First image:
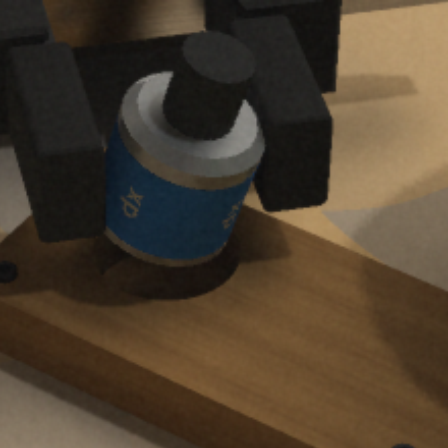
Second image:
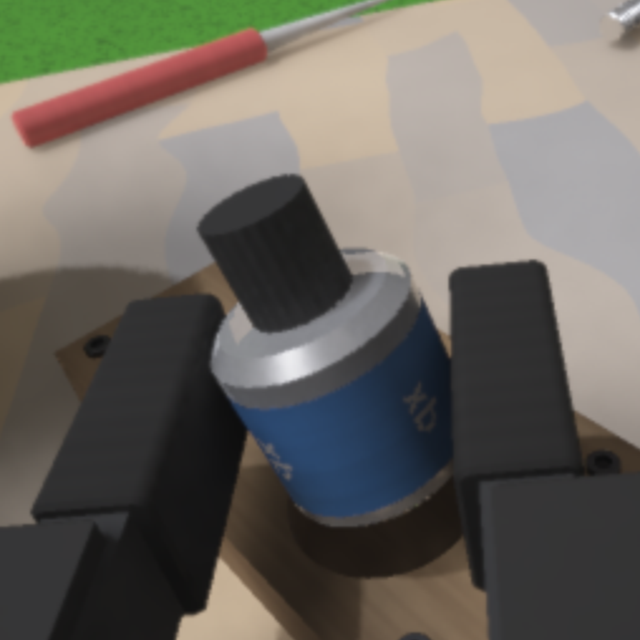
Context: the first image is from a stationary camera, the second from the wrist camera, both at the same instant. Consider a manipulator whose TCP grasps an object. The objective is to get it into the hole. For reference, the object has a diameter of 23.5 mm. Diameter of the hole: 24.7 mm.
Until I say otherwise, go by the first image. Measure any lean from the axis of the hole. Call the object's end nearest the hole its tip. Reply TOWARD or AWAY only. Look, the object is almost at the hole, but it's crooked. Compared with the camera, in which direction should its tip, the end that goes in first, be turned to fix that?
TOWARD

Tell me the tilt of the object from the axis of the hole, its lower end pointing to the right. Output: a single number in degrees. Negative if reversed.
-15

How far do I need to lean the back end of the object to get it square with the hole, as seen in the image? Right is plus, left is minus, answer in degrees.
-15°

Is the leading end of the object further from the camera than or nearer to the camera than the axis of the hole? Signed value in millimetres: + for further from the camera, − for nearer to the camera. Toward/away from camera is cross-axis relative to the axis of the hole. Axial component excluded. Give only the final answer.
0.1

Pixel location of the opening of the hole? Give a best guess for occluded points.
(166, 251)

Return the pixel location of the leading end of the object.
(157, 222)

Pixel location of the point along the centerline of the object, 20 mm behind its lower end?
(190, 133)

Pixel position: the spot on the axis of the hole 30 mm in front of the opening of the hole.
(167, 104)

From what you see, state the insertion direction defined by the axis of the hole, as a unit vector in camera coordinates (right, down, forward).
[-0.02, 0.69, 0.72]

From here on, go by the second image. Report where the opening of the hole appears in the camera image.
(384, 489)

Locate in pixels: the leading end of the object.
(388, 459)

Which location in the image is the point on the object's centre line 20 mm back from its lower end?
(318, 329)

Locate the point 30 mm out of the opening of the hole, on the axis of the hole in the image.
(338, 305)

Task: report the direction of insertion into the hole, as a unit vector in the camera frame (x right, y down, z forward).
[0.11, 0.80, 0.59]

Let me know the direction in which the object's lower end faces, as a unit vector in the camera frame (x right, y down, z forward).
[0.35, 0.82, 0.46]

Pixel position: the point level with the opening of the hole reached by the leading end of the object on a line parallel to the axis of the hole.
(396, 491)

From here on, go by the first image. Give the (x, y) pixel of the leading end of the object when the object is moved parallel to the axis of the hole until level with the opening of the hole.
(157, 250)

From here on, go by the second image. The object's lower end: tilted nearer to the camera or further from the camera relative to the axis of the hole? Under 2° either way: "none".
Nearer

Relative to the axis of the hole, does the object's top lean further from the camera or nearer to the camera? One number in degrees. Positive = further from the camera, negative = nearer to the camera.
10
